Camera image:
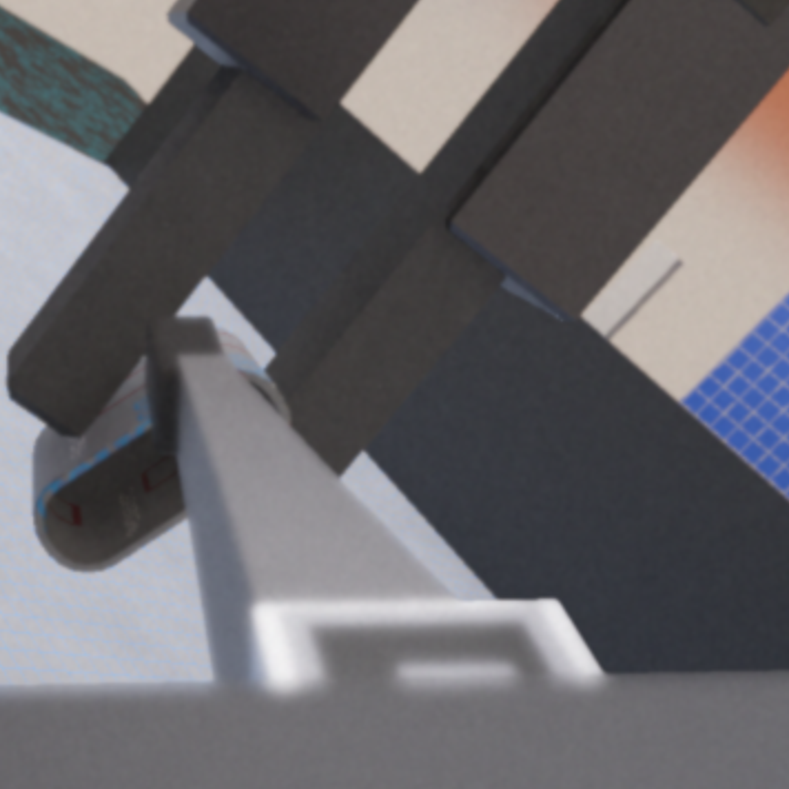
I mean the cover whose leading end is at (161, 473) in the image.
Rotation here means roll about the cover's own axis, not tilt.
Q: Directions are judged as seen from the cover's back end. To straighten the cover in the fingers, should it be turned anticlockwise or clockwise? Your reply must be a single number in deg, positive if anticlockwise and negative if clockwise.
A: -19
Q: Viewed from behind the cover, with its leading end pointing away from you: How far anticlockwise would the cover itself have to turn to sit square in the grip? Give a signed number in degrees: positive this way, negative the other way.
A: -19
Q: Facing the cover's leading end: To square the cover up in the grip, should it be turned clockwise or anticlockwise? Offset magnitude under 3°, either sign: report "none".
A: anticlockwise
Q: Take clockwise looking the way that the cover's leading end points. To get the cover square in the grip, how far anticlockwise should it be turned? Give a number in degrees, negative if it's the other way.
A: -19
